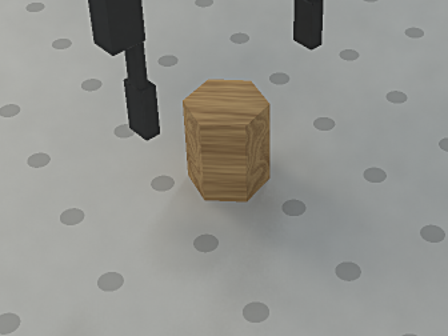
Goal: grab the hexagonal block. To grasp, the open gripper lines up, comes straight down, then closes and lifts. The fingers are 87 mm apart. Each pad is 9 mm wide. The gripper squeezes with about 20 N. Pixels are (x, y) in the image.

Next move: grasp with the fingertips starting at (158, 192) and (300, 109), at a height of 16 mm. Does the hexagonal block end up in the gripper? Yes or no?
Yes
